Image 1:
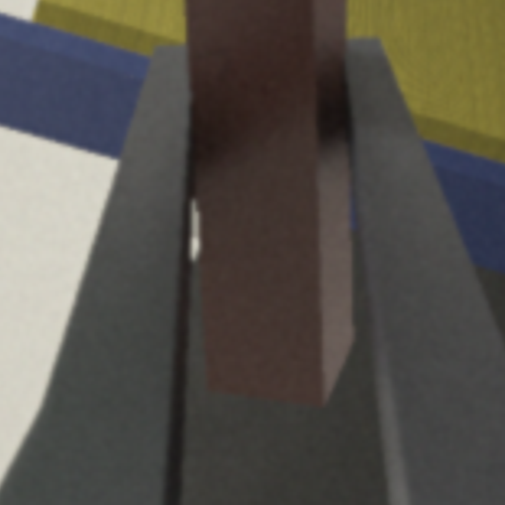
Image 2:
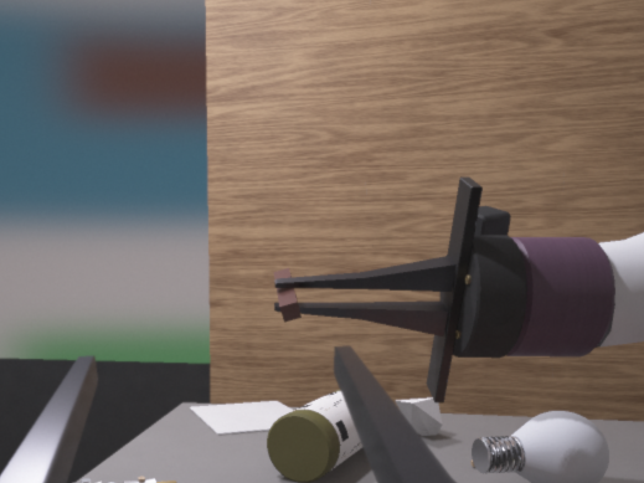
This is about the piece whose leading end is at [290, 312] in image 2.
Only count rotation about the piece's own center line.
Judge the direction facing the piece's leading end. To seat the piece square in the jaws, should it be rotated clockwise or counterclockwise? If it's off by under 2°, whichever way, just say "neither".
clockwise
